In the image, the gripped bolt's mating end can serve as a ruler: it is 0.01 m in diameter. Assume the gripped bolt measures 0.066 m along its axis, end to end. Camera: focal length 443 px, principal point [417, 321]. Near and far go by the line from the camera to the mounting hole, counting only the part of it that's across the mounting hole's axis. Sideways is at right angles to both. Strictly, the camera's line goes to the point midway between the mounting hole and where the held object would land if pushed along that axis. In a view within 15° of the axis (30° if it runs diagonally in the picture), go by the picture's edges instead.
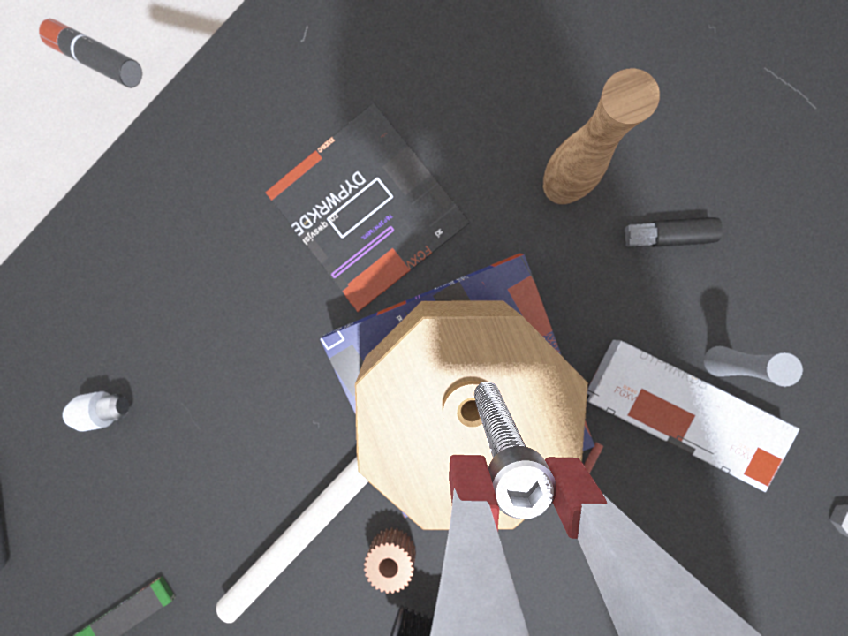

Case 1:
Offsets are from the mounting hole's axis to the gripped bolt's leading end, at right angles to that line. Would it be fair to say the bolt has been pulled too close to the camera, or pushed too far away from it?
pulled
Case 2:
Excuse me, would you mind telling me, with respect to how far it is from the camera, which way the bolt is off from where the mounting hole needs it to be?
Too near the camera
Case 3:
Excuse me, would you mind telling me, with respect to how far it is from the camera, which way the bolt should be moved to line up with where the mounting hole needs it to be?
Farther from the camera
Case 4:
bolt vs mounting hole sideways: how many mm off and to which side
8.2 mm, right
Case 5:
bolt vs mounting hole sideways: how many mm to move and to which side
8.2 mm, left
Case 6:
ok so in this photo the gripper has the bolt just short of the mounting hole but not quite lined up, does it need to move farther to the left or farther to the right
farther to the left
